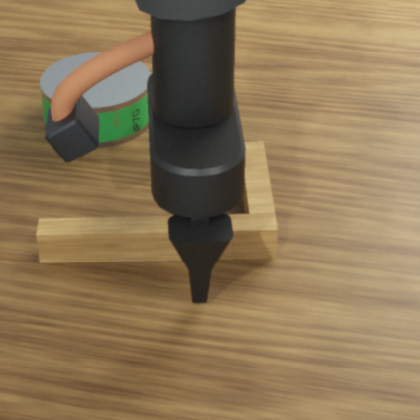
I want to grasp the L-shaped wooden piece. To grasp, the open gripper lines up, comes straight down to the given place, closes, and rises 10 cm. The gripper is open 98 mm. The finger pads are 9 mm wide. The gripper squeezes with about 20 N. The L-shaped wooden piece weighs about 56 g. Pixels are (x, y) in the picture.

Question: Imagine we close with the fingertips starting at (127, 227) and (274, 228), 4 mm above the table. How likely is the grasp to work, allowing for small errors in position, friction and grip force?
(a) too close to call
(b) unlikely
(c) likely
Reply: a
